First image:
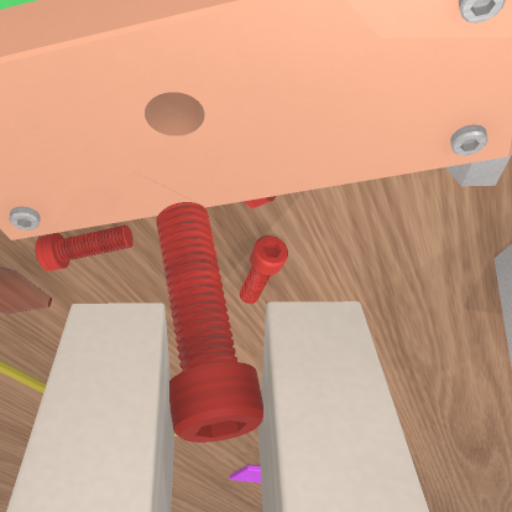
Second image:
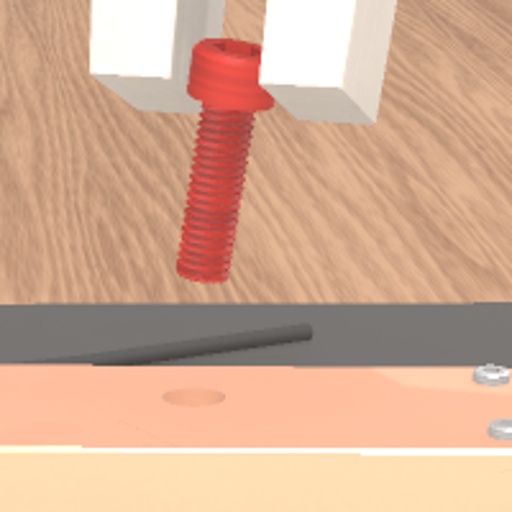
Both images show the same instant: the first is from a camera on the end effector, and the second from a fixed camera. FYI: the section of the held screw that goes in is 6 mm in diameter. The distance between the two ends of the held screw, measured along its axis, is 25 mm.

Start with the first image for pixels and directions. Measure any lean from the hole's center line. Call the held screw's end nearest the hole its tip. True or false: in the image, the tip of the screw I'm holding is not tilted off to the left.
False
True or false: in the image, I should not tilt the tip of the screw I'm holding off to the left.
True
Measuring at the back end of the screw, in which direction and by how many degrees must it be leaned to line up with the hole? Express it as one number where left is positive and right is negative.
+10°
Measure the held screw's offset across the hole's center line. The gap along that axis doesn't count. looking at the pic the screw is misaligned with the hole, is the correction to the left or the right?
to the left
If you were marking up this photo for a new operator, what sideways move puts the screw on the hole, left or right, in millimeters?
Left, 1.0 mm
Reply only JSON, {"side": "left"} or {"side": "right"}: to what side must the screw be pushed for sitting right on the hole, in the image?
{"side": "left"}
